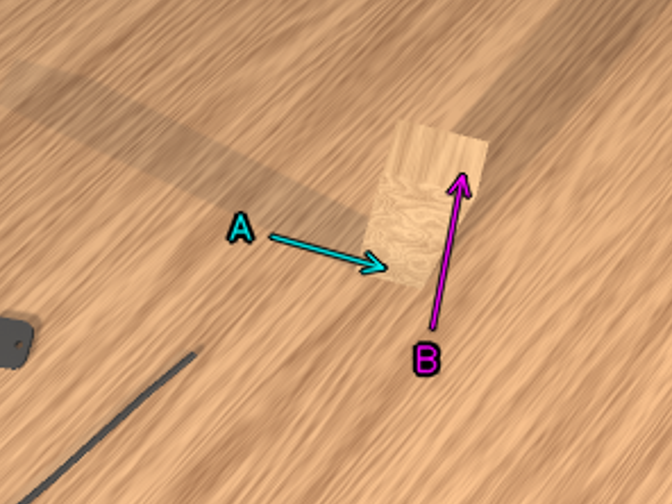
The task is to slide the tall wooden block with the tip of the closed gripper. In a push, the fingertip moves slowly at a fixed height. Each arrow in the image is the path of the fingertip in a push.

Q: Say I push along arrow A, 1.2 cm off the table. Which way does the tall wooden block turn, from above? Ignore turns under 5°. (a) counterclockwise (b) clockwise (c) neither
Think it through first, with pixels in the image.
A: The push goes from (271, 236) to (382, 267).
In the image, it goes mostly right.
The center of mass is at (411, 216). Projected to the push's height, it's at (397, 251).
The push's line passes below the center of mass.
Pushing right, below the center of mass, turns it counterclockwise.
Answer: a
